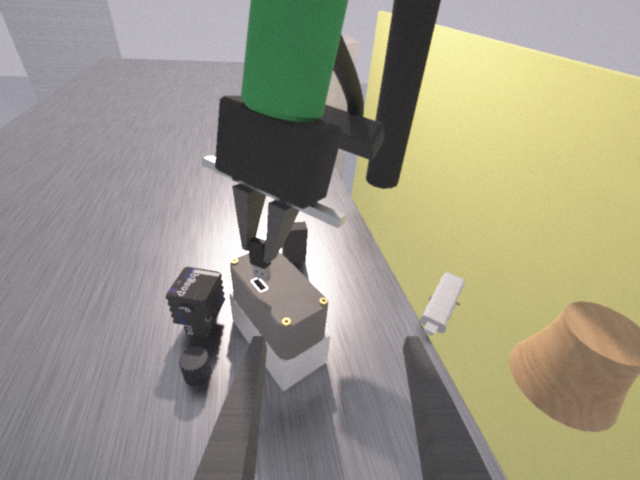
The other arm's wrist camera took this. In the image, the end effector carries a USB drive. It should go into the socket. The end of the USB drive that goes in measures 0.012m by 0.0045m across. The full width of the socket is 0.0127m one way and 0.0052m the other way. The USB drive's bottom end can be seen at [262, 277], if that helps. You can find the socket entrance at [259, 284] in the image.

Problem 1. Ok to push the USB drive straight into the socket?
No. Tilt the USB drive's top 3° to the right and 6° toward the viewer, pivoting on its bottom. Twist it 22° clockwise, as seen from its top. Move the USB drive 0.0021 m to the left and 0.0049 m away from the viewer. Then slide it straight in.
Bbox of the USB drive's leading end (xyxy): [253, 273, 271, 282]
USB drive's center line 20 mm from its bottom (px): [259, 254]
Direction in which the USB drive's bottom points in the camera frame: [0.00, 0.85, 0.53]
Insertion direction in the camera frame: [-0.07, 0.79, 0.61]
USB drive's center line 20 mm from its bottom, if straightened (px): [261, 255]
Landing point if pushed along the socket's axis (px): [262, 289]
